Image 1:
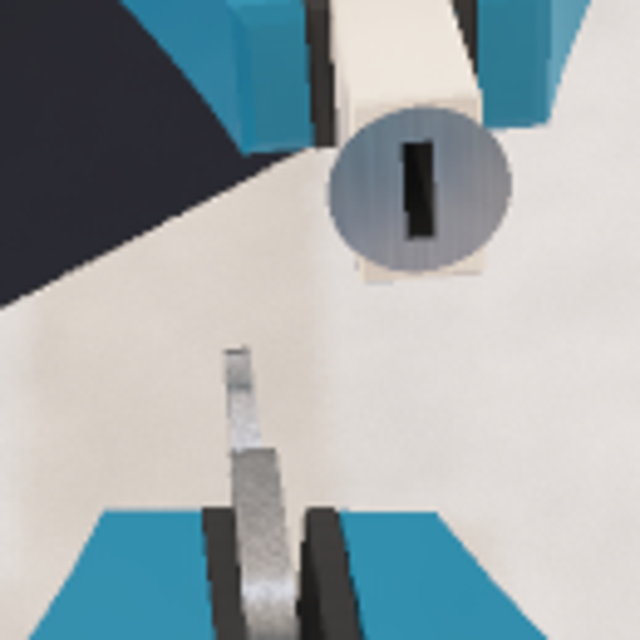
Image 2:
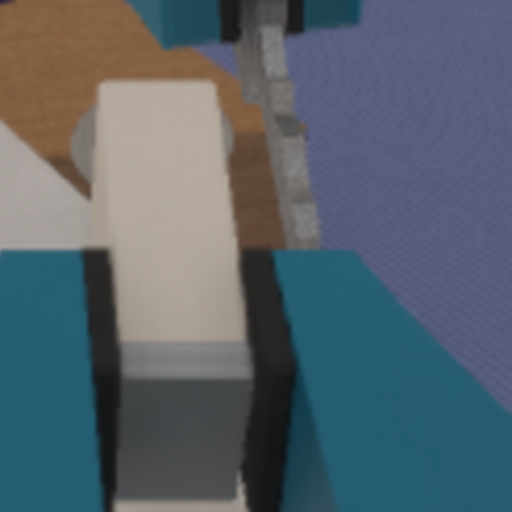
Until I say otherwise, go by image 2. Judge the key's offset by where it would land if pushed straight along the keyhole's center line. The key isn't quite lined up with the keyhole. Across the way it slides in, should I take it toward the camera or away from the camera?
toward
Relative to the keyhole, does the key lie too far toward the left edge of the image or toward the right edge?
It lies too far toward the right edge.
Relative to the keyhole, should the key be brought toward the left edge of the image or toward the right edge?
It should be brought toward the left edge.
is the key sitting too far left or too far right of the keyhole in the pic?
too far right
